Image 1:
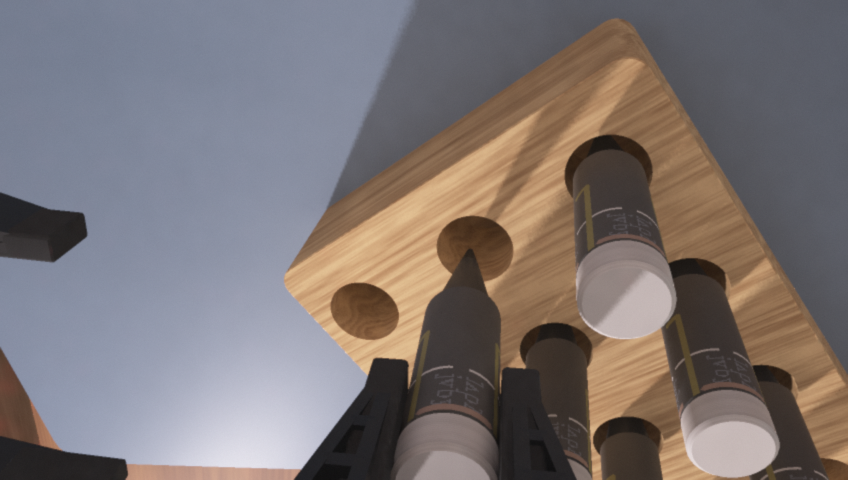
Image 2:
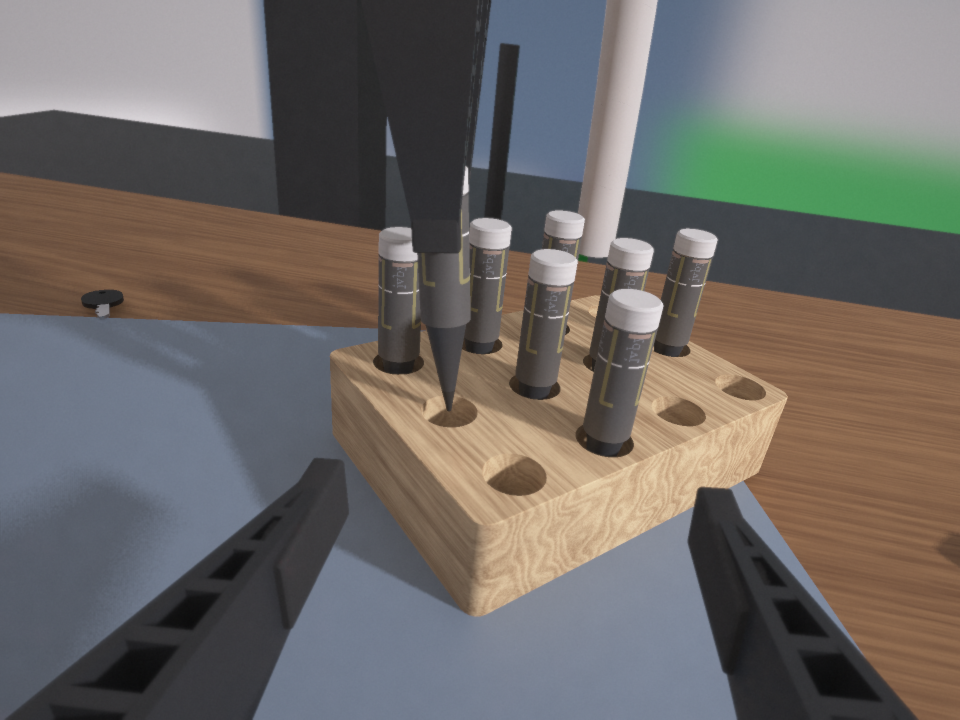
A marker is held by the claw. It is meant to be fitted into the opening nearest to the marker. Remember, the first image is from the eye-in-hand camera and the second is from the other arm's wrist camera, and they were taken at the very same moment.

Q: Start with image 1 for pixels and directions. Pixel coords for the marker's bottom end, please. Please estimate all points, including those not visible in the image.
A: (470, 251)
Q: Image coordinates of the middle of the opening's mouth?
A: (474, 249)
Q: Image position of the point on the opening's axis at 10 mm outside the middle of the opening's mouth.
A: (470, 267)
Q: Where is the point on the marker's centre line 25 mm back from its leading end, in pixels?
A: (465, 291)
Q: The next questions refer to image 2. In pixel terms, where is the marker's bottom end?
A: (449, 410)
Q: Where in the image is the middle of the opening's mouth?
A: (449, 410)
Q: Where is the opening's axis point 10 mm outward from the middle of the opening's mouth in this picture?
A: (450, 390)
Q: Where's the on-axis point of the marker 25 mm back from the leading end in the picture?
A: (447, 354)
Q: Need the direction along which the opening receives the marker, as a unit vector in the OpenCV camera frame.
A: [-0.09, 0.87, 0.48]
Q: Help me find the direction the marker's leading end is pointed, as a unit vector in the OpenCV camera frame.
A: [0.01, 0.91, 0.42]
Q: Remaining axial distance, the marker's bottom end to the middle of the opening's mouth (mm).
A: 1.1 mm
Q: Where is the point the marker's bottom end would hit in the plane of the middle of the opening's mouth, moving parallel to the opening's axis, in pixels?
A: (448, 412)
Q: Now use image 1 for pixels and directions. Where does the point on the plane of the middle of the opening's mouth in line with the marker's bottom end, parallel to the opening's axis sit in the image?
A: (470, 249)
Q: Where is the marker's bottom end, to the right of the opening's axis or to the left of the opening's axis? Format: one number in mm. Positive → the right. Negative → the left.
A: -1.2
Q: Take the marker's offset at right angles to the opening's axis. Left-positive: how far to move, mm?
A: -1.2 mm
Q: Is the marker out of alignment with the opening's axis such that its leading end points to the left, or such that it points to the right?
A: left
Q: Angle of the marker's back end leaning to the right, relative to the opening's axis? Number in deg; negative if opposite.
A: 2.7
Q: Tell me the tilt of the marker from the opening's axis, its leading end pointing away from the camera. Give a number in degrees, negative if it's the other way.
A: 6.3
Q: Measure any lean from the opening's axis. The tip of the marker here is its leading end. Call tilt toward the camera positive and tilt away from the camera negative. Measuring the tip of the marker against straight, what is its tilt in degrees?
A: -6.3°
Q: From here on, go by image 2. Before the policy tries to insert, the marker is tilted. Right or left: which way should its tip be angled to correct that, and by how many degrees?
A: Left, 5.5 degrees
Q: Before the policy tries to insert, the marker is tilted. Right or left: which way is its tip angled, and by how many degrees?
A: Right, 5.5 degrees
